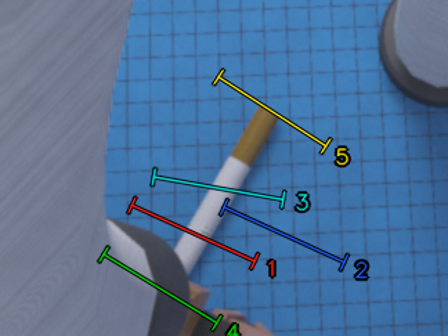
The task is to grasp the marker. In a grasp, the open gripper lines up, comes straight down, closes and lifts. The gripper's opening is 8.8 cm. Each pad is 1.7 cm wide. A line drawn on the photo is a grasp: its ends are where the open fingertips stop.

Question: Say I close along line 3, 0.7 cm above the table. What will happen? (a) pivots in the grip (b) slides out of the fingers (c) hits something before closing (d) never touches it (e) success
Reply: e
